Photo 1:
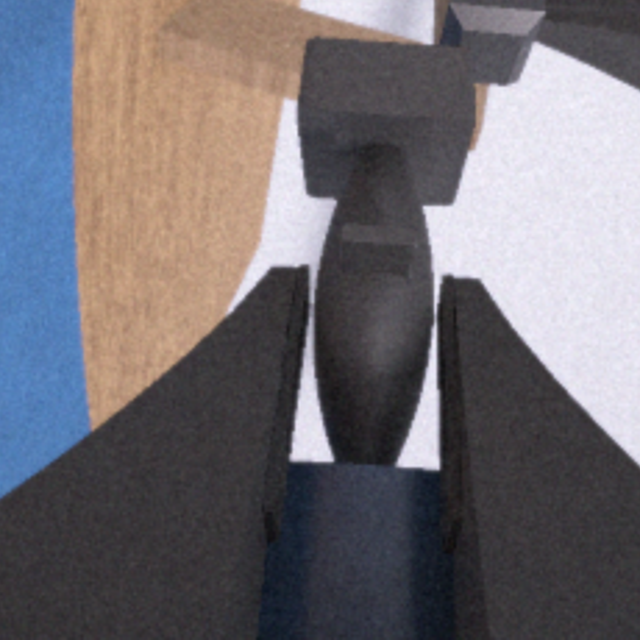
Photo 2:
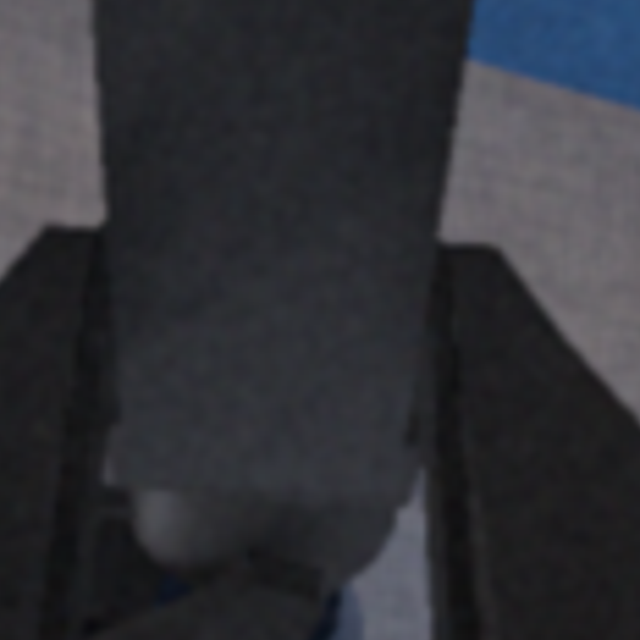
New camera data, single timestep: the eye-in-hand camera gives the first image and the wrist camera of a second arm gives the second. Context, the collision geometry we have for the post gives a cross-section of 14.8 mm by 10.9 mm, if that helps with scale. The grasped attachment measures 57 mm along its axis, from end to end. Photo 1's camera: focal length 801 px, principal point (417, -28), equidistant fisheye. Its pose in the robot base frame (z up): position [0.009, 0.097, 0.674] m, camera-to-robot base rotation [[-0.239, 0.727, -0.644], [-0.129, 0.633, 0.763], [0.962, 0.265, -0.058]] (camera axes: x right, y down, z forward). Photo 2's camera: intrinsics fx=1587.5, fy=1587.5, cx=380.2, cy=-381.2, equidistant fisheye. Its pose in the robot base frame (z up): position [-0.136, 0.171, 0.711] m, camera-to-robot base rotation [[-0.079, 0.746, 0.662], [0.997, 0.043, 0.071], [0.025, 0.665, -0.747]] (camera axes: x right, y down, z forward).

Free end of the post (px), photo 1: (486, 59)
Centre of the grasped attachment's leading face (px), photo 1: (387, 94)
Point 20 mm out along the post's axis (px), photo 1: (488, 220)
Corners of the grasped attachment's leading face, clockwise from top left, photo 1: (305, 34), (476, 45), (454, 143), (313, 133)
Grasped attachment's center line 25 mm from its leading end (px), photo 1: (373, 314)
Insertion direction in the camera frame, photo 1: [0.03, -0.77, 0.64]
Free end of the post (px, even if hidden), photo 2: (263, 425)
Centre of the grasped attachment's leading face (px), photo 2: (267, 327)
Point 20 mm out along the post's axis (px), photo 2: (258, 570)
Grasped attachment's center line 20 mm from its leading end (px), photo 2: (262, 473)
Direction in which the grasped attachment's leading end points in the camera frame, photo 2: [0.07, -0.87, -0.49]
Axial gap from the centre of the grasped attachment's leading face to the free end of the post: 5.8 mm
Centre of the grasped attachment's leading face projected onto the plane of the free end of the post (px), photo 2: (269, 276)
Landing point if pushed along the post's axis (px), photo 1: (389, 51)
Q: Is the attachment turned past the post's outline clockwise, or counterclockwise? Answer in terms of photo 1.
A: counterclockwise
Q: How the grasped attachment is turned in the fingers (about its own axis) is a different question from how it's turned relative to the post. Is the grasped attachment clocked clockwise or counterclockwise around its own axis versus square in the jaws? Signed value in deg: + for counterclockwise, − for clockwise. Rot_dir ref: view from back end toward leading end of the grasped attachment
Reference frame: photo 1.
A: 0.0
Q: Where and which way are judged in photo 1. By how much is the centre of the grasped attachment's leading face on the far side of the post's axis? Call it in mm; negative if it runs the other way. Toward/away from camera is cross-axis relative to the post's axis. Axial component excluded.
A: -1.3
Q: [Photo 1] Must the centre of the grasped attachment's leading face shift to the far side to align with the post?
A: Yes
